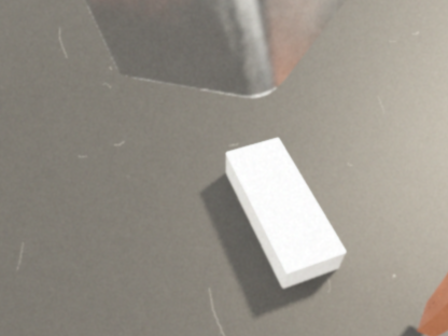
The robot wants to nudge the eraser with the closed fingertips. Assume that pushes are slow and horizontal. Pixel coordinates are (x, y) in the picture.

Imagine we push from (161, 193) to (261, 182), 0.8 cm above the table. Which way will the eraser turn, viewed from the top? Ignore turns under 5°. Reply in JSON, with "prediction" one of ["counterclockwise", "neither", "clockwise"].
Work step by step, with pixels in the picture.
In the picture, it goes mostly right.
The center of mass is at (280, 208).
The push's line passes above the center of mass.
Pushing right, above the center of mass, turns it clockwise.
Answer: {"prediction": "clockwise"}
